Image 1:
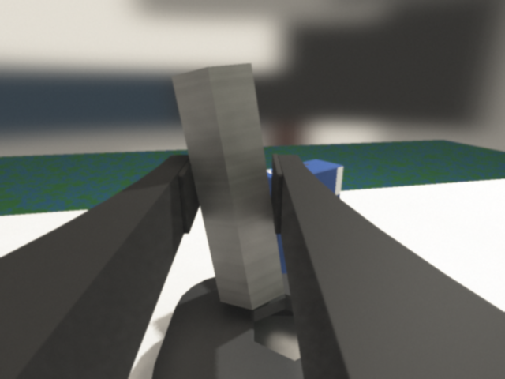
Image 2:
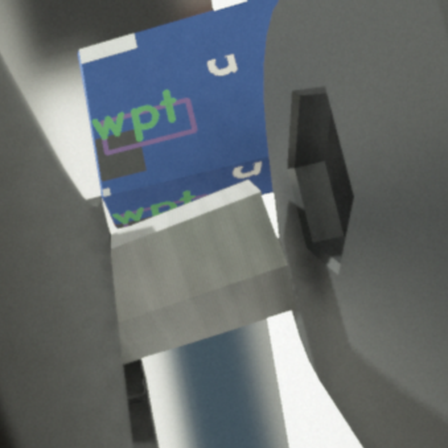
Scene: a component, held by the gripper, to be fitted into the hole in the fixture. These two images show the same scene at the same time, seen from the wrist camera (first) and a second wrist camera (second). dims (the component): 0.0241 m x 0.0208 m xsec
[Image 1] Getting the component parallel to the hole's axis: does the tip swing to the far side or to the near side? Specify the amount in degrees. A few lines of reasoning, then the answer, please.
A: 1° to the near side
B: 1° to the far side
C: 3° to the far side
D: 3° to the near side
If it were straight, the component would be seen about 53° from end-on
It's seen about 56° from end-on
Its tail end leans 56 - 53 = 3° to the far side, so its tip points to the near side
Final answer: C

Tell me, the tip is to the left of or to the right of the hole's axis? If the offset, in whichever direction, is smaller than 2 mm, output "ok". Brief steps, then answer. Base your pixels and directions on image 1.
Tip at (252, 286), hole at (289, 322)
Gap along the axis ≈ 4.1 mm
Pushed straight in, it lands at (252, 296)
Its miss has a component of 37.7 px left
Scale that way ≈ 3.09 px/mm
Offset = 37.7 / 3.09 = 12.2 mm
Final answer: left

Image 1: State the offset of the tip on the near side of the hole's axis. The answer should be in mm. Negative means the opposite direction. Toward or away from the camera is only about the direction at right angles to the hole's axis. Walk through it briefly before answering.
Image 1: tip at (252, 286), hole at (289, 322)
Image 2: tip at (271, 243), hole at (314, 180)
Let g be the gap along the axis, d the offset away from image 1's camera, and s the offset to the right in image 1
s ≈ -12.2 mm
In image 1 it looks 10.1 mm out along the axis: 0.74 g + 0.67 d + 0.06 s = 10.1
In image 2 it looks 8.0 mm out along the axis: 0.96 g + 0.27 d - 0.08 s = 8.0
Solving: g = 4.0 mm, d = 11.7 mm
Final answer: -11.7
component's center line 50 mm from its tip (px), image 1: (226, 139)
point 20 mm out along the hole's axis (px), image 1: (292, 266)
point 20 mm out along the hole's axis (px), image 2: (170, 213)
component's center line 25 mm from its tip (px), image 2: (135, 291)
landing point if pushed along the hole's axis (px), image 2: (296, 237)

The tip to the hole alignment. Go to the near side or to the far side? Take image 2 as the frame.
near side

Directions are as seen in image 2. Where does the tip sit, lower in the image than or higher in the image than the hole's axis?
lower

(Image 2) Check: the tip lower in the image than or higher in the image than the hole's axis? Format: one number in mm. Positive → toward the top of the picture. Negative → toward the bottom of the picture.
-7.9
